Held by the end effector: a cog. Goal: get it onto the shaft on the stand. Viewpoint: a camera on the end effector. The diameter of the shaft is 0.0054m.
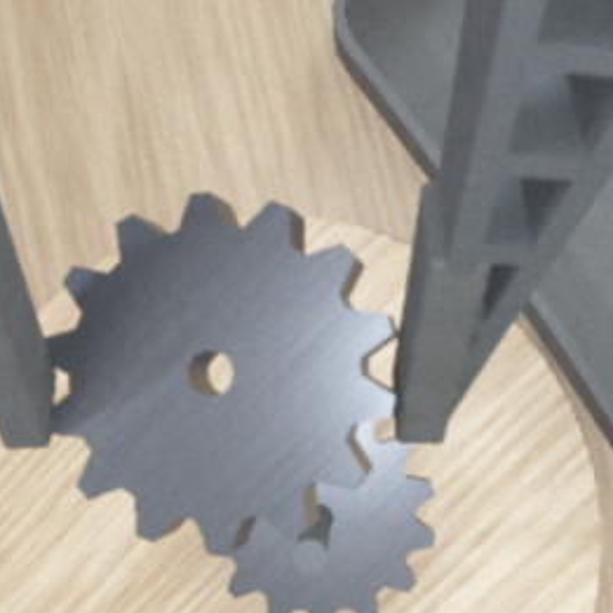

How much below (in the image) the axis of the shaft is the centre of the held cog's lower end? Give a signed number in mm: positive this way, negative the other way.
-29
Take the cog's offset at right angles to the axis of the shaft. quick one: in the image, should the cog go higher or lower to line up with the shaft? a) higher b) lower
b
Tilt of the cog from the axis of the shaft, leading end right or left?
right
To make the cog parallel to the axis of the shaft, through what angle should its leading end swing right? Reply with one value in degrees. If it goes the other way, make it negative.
-7
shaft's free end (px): (309, 556)
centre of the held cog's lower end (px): (229, 373)
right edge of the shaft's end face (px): (326, 556)
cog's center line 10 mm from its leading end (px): (212, 373)
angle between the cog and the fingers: 35°
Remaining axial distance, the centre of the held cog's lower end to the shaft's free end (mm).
Unclear when looking along the axis: roughly 6 to 24 mm. A side view would help.
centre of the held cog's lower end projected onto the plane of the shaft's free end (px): (241, 374)
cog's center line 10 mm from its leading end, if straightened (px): (221, 372)
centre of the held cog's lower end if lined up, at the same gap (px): (305, 575)
